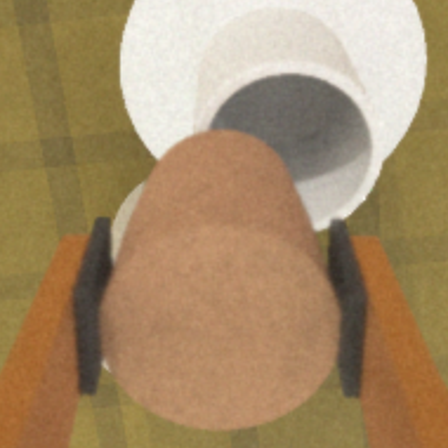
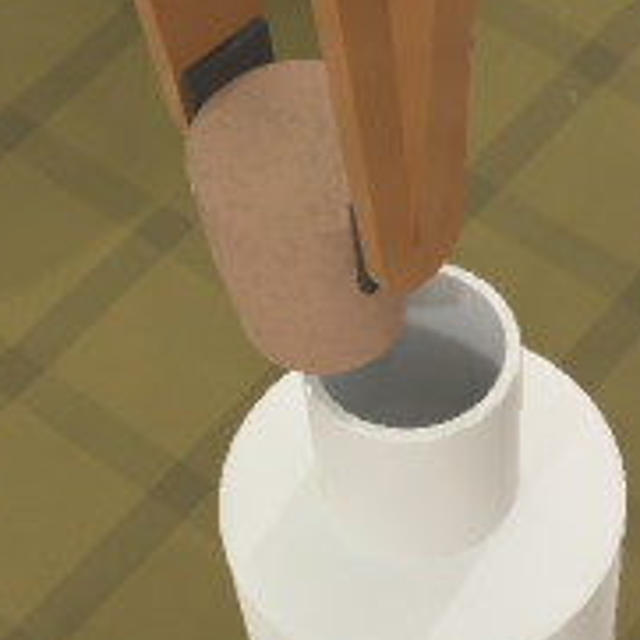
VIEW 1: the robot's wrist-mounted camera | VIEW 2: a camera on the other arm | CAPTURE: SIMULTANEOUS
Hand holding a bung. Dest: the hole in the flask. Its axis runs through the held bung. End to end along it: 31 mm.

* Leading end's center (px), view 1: (220, 196)
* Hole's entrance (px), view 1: (288, 152)
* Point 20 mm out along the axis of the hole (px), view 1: (300, 218)
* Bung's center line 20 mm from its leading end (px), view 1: (219, 273)
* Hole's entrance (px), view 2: (409, 347)
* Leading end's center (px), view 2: (324, 305)
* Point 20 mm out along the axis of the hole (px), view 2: (401, 253)
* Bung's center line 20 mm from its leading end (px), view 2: (309, 208)
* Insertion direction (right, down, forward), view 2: [0.02, 0.48, 0.88]
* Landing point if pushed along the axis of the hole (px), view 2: (327, 326)
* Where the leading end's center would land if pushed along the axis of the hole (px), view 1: (220, 182)

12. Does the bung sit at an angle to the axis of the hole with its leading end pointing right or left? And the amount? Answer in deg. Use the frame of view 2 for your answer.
0°

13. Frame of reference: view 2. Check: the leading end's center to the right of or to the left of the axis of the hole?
Left

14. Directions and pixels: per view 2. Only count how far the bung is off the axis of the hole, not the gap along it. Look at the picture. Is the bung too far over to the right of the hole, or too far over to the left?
left

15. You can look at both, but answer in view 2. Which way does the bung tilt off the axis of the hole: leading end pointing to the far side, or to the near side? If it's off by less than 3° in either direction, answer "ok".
ok

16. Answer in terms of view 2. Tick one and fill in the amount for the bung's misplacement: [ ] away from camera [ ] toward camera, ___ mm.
Away from camera, 5 mm

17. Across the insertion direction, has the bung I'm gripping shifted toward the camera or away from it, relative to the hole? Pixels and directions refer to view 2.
It has shifted away from the camera.
